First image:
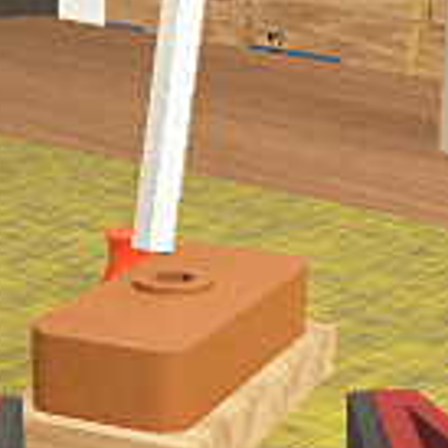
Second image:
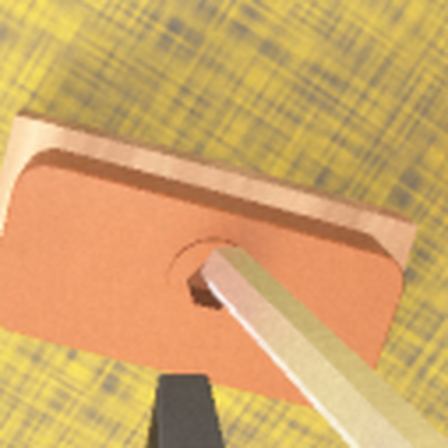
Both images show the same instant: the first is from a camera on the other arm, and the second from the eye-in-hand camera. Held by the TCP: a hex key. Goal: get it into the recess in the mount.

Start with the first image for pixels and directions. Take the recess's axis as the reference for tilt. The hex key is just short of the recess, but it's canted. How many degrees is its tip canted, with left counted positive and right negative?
+6°

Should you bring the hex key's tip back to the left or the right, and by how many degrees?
The right, 6°

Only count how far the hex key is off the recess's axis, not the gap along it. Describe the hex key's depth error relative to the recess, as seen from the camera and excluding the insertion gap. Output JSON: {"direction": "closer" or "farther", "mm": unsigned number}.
{"direction": "farther", "mm": 2.4}

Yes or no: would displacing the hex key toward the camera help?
Yes

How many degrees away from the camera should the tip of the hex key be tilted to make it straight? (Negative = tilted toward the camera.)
14°

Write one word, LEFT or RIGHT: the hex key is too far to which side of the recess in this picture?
LEFT
